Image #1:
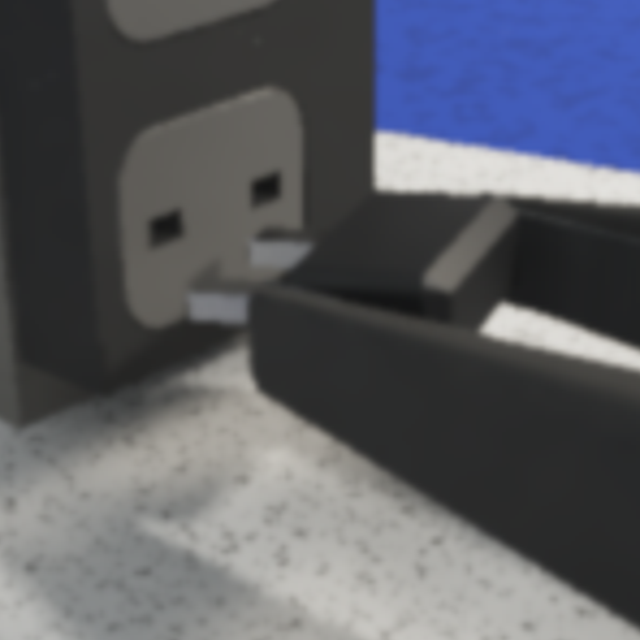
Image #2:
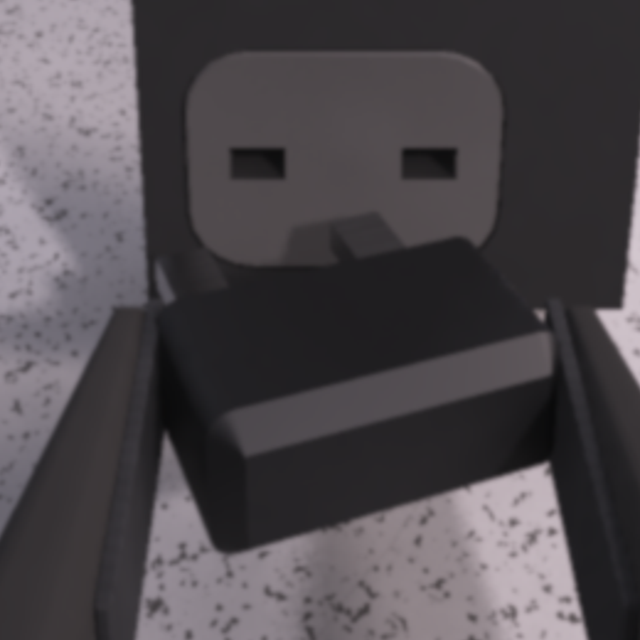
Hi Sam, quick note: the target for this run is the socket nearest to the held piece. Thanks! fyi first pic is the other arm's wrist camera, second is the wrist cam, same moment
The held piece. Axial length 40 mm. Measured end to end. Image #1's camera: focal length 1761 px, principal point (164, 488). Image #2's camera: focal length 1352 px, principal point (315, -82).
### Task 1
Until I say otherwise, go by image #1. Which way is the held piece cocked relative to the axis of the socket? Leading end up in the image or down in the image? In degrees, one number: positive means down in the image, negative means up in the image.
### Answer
13
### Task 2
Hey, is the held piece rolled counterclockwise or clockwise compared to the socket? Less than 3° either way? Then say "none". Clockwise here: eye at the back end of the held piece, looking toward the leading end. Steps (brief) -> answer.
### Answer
Across its leading end, its midline runs from (225, 258) to (227, 283)
Matched to the socket, that would run from (225, 258) to (227, 283)
So it's rolled about 0°
Final answer: none
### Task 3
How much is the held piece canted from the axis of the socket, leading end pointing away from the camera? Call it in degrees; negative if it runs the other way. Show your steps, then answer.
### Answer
If it were straight, the held piece would be seen about 49° from end-on
It's seen about 66° from end-on
Its back end leans 66 - 49 = 17° farther from the camera, so its leading end points closer to the camera
Final answer: -17
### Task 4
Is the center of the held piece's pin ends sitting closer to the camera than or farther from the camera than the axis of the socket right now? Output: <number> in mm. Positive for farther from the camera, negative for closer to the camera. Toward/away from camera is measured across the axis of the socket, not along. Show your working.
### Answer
Image #1: leading end at (226, 270), socket at (217, 208)
Image #2: leading end at (268, 246), socket at (343, 164)
Let g be the gap along the axis, d the offset away from image #1's camera, and s the offset downward in image #1
s ≈ 8.5 mm
In image #1 it looks 4.1 mm out along the axis: 0.74 g + 0.67 d - 0.01 s = 4.1
In image #2 it looks -9.5 mm across the axis (right is positive): 0.86 d - 0.52 s = -9.5
Solving: g = 11.0 mm, d = -5.9 mm
Final answer: -5.9
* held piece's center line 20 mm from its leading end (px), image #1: (351, 279)
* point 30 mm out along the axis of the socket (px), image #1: (363, 254)
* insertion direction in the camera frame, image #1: [-0.69, -0.32, 0.65]
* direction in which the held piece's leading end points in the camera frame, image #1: [-0.89, -0.11, 0.44]
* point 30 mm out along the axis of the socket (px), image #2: (348, 317)
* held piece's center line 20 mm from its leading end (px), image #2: (327, 339)
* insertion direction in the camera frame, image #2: [0.00, -0.38, 0.92]
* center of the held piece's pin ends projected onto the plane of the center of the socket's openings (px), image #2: (271, 194)
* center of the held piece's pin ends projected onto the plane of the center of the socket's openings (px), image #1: (175, 253)
